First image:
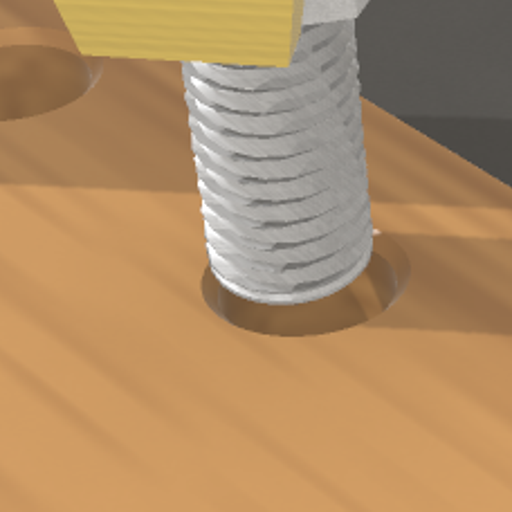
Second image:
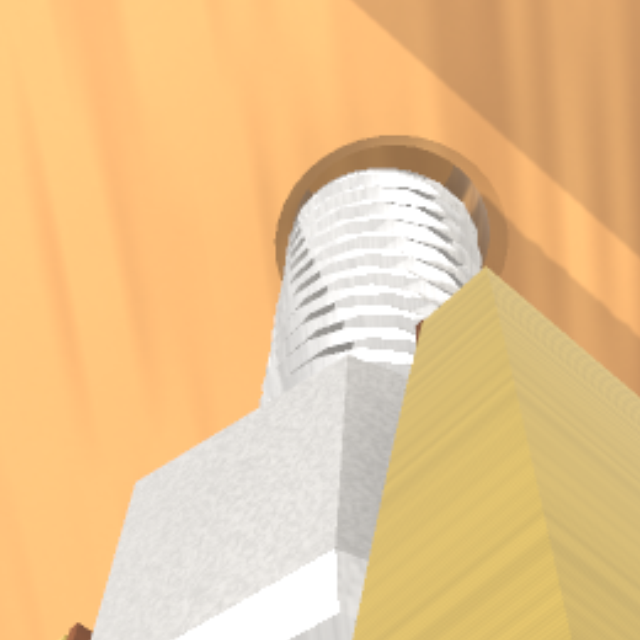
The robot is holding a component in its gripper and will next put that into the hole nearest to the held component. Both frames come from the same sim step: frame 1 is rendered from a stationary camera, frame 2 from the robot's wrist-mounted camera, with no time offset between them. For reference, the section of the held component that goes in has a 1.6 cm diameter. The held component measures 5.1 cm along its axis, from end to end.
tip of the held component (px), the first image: (291, 253)
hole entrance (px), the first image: (306, 276)
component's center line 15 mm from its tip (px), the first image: (277, 127)
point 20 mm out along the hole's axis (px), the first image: (290, 93)
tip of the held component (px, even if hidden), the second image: (383, 248)
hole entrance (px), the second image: (392, 245)
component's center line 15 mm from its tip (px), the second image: (380, 356)
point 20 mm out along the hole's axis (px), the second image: (411, 366)
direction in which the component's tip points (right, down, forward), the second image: [-0.01, -0.38, 0.92]
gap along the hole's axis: 3 mm
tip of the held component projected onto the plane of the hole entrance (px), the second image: (381, 236)
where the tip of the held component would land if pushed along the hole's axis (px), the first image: (293, 275)
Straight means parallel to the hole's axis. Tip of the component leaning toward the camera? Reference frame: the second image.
Yes
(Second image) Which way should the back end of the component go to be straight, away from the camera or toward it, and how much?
Toward the camera, 5 degrees.
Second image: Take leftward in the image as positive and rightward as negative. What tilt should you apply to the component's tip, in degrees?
5°
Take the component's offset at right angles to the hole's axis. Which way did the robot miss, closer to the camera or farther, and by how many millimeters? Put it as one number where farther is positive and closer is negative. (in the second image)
-1 mm
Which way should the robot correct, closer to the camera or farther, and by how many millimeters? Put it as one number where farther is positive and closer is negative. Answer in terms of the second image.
+1 mm
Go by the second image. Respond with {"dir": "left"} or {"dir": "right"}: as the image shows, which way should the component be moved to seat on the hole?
{"dir": "right"}
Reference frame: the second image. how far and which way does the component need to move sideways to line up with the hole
1 mm right
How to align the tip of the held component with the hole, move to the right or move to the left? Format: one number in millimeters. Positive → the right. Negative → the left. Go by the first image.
1
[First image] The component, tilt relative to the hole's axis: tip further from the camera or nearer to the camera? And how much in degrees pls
further, 7°
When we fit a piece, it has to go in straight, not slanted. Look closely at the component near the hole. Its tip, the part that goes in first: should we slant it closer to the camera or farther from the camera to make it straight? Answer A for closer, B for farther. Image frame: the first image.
A
